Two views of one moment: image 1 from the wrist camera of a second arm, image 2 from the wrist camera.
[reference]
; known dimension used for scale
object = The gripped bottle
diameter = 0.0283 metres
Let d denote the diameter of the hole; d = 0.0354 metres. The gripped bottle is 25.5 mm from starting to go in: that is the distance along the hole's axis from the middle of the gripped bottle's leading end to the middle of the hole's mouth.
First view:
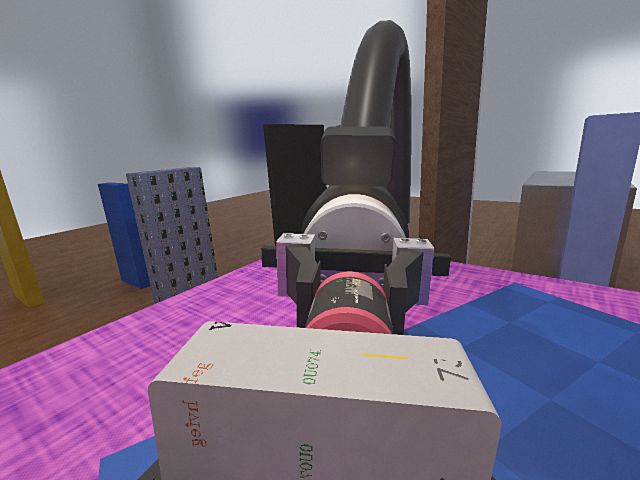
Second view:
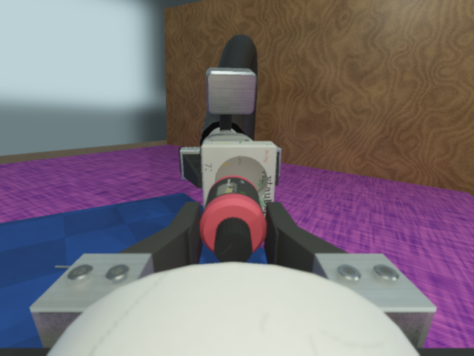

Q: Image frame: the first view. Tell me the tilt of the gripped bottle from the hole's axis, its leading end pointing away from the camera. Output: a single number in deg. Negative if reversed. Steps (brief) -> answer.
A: Leading end at (346, 361)
30 mm back along its center line: (349, 311)
If it were straight, that would be at (349, 311)
The difference has a component of 0.0 px toward the camera
At about 2.44 px/mm, that's 0.0 / 2.44 = 0.0 mm
Its rear end leans asin(0.0 / 30) = 0° that way
=> 0
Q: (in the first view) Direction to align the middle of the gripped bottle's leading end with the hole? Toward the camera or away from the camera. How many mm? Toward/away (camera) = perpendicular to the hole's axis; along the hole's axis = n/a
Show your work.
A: The first view: leading end at (346, 361), hole at (316, 430)
The second view: leading end at (233, 198), hole at (241, 182)
Let g be the gap along the axis, d the offset away from the first view's camera, and s the offset to the right in the first view
s ≈ 5.5 mm
In the first view it looks 18.1 mm out along the axis: 0.72 g - 0.69 d + 0.03 s = 18.1
In the second view it looks 8.6 mm out along the axis: 0.32 g + 0.95 d - 0.04 s = 8.6
Solving: g = 25.6 mm, d = 0.7 mm
=> 0.7 mm toward
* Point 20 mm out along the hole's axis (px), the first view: (326, 368)
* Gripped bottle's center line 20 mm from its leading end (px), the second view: (233, 214)
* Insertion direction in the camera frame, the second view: [0.00, -0.31, 0.95]
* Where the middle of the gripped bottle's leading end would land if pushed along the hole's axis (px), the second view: (233, 183)
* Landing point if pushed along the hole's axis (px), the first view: (342, 437)
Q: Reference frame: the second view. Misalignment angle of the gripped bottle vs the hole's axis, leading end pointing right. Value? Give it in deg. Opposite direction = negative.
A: 0
